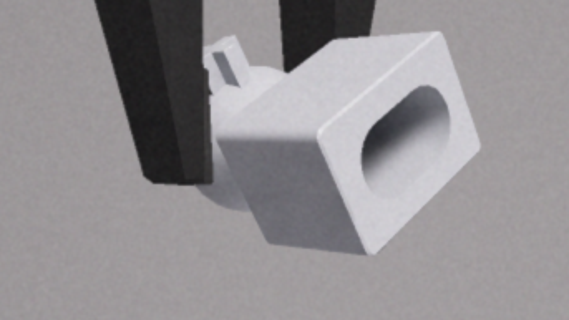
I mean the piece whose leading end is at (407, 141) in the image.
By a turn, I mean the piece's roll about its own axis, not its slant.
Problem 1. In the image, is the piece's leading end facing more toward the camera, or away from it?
toward
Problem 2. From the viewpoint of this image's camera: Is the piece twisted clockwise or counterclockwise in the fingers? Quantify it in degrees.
counterclockwise, 30°
